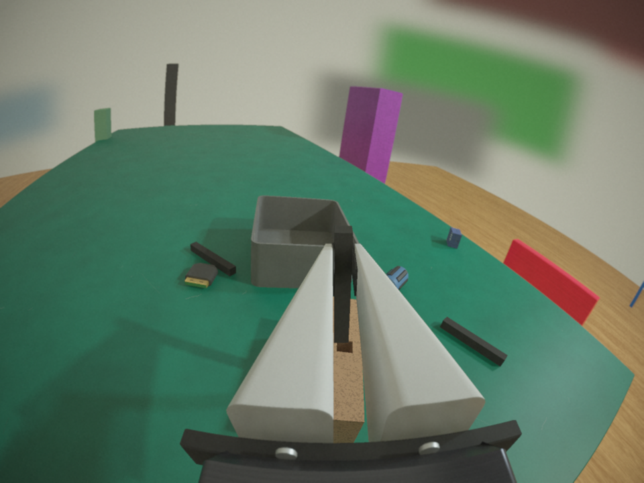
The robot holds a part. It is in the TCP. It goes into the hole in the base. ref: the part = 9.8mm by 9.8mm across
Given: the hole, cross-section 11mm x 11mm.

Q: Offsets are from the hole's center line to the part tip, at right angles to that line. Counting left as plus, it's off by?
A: 3.7 mm
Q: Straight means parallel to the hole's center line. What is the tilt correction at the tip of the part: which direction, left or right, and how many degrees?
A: Left, 8°
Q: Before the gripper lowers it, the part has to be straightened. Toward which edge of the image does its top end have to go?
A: Right
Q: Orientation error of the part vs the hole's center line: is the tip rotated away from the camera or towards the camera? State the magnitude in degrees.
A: 1 deg towards
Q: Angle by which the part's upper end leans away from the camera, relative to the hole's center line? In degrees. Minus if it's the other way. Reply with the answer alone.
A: 1
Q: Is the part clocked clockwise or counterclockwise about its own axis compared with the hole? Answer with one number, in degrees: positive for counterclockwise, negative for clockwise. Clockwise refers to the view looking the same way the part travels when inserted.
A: 2
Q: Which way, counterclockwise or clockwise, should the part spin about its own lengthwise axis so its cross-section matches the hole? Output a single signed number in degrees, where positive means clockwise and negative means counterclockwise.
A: 2
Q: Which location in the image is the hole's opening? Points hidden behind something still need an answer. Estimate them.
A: (344, 346)
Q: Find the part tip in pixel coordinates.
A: (341, 337)
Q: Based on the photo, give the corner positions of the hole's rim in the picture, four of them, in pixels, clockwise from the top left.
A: (336, 339), (352, 341), (352, 352), (336, 350)
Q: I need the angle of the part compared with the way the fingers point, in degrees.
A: 90
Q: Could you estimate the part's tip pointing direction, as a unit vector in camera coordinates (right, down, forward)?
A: [0.00, 0.90, 0.44]
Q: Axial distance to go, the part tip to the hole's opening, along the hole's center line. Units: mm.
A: 8.5 mm
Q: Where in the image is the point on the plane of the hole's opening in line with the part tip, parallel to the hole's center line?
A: (338, 346)
